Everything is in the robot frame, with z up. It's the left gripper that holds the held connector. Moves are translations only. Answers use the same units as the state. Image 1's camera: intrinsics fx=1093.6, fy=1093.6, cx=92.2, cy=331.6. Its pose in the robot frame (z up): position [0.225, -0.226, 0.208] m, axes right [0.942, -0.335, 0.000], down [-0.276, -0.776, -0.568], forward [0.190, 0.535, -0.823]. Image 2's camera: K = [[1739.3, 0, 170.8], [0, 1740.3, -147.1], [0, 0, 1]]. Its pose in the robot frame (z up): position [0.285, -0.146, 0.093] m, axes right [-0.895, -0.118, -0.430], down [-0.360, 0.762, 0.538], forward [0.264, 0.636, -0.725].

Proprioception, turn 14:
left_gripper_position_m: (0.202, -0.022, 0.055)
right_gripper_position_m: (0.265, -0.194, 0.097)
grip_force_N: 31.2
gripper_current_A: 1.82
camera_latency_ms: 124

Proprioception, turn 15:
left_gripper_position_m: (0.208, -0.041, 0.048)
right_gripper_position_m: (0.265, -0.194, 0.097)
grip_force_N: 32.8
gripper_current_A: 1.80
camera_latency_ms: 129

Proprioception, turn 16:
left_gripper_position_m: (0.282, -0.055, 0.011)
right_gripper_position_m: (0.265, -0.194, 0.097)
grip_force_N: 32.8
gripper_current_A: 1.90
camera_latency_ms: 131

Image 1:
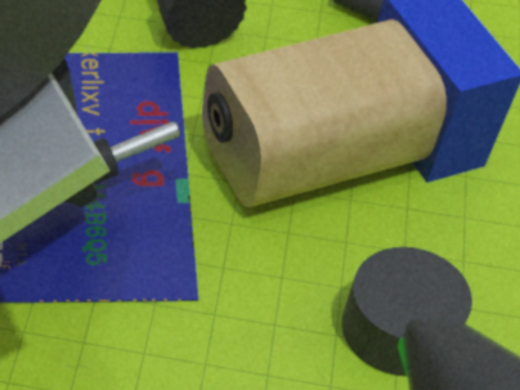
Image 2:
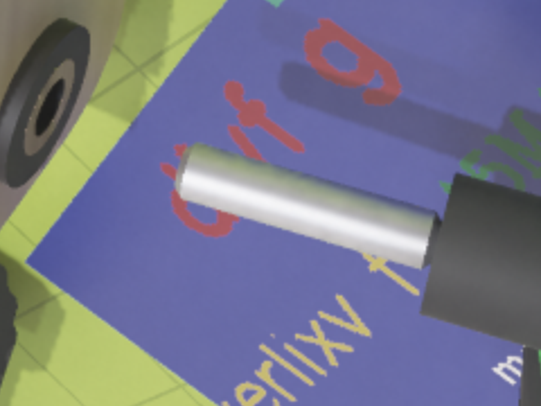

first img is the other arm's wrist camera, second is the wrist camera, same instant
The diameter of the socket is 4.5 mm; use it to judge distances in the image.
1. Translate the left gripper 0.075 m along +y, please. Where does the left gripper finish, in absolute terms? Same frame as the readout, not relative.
(0.282, 0.020, 0.011)

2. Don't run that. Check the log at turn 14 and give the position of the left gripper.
(0.202, -0.022, 0.055)
